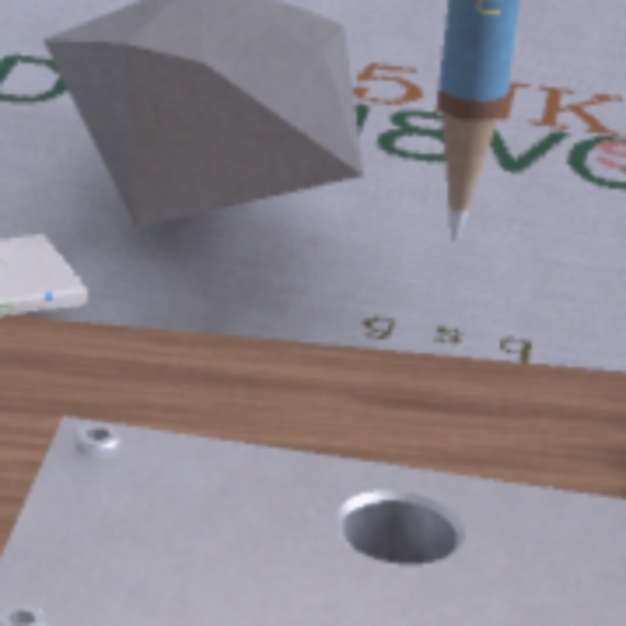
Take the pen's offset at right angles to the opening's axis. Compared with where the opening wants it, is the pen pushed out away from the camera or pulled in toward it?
Pulled in

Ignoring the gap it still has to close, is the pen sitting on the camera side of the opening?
Yes

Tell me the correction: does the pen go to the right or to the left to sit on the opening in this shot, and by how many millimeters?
To the left, 2.2 millimeters

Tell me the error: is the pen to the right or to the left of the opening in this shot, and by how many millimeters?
To the right, 2.2 millimeters

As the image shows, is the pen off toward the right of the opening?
Yes
